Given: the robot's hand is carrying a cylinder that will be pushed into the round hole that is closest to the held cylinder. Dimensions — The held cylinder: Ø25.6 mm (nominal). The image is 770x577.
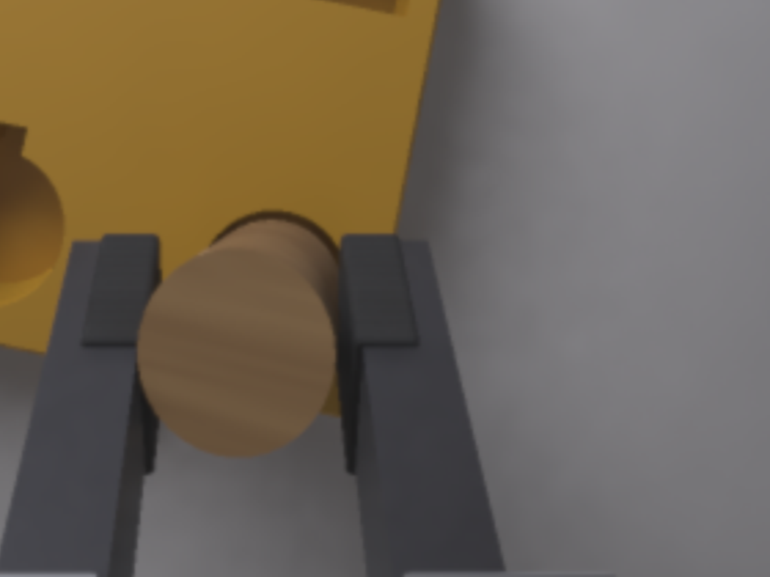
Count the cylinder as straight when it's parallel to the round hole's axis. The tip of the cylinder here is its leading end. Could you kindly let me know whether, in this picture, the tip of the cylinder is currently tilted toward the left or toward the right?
The tip is tilted toward the right.
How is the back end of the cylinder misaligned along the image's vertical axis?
Tilted up
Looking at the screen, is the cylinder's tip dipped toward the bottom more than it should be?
Yes
